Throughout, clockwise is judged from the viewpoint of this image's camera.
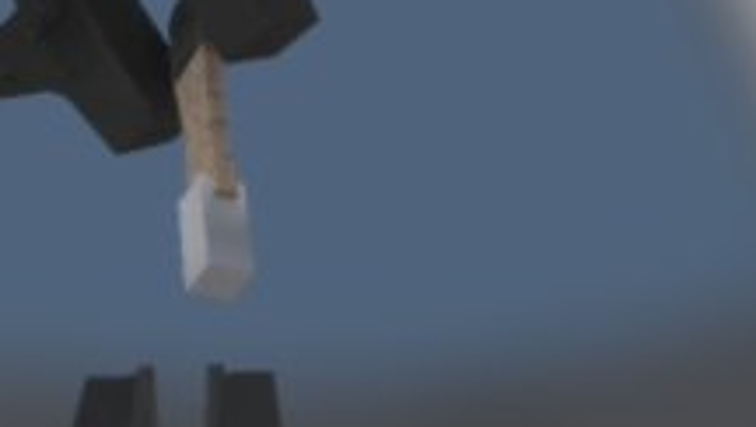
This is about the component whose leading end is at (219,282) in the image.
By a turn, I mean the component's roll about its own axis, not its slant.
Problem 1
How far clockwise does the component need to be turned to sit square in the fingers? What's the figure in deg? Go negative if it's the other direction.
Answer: 17
